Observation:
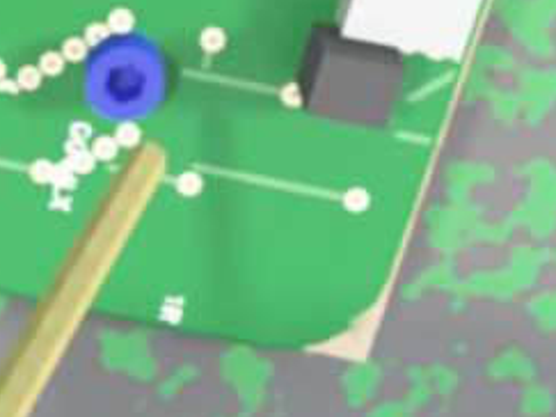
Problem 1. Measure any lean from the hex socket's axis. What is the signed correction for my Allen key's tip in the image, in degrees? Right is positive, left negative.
-18°

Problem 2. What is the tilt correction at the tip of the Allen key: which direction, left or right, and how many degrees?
Left, 18°

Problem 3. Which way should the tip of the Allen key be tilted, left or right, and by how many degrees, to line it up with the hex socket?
Left, 18 degrees

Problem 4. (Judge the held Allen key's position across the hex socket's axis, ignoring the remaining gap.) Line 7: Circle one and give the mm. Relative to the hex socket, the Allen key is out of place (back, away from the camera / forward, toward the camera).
Back, away from the camera, 1.6 mm

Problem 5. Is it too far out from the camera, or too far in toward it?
Too far out from the camera, 1.6 mm.

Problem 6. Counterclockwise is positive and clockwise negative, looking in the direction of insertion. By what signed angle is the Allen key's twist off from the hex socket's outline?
+11°

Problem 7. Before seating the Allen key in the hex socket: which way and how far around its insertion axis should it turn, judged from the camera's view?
clockwise 11°

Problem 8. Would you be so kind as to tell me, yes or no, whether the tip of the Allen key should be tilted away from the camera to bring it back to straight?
Yes

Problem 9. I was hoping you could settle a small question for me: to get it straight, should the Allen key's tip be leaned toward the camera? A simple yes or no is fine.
No

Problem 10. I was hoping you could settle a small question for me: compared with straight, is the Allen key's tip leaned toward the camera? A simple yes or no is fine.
Yes

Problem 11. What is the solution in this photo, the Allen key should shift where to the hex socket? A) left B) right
A

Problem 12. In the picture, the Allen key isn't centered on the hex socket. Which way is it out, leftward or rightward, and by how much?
Rightward, 1.1 mm

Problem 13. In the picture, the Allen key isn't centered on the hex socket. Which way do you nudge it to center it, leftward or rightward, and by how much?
Leftward, 1.1 mm
